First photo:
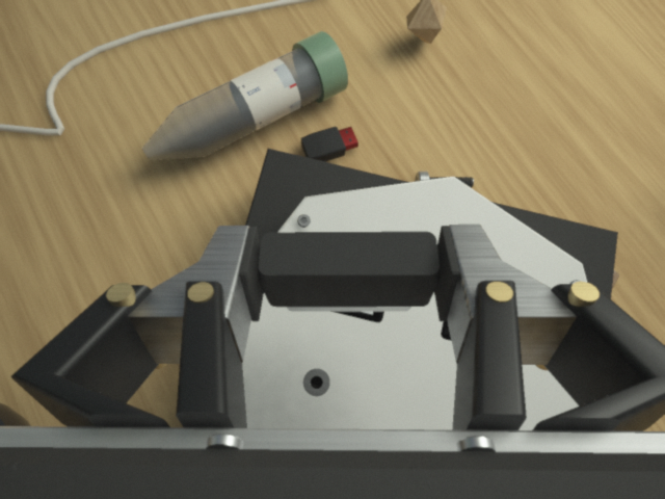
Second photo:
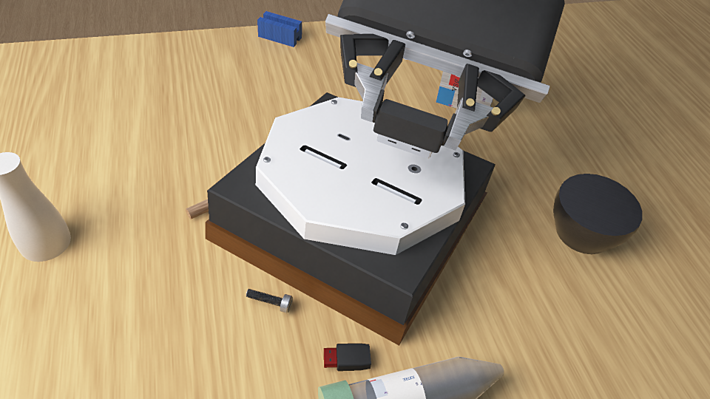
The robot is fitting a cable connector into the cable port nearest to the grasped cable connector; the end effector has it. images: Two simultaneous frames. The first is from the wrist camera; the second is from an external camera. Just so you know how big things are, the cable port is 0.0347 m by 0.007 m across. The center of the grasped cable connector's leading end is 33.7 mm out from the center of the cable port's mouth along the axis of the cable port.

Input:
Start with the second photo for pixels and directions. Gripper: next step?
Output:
Tilt the cable connector's back end 3° left and 15° away from the camera, pivoting on its leading end. Roll it 13° clockwise, as seen from its back end. Shift the cable connector 2 mm right and 3 mm toward the camera. Then push it straight in.
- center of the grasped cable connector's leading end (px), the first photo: [348, 300]
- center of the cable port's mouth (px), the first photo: [335, 302]
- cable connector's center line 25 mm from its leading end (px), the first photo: [348, 261]
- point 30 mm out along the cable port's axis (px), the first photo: [340, 292]
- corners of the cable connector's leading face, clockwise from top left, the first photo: [287, 290], [410, 289], [411, 311], [286, 311]
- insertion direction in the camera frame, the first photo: [-0.04, 0.20, 0.98]
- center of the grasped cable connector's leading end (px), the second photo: [404, 146]
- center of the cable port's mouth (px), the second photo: [396, 191]
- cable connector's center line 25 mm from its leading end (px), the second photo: [412, 120]
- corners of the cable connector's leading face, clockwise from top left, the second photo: [378, 133], [432, 151], [429, 159], [375, 141]
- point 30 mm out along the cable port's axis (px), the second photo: [405, 154]
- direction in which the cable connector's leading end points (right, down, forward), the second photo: [-0.12, 0.52, 0.85]
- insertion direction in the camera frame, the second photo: [-0.12, 0.72, 0.68]
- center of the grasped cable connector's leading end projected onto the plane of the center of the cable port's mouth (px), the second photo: [394, 187]
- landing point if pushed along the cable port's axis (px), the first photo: [341, 310]

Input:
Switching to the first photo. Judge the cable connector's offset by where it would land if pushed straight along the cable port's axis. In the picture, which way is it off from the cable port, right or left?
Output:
right
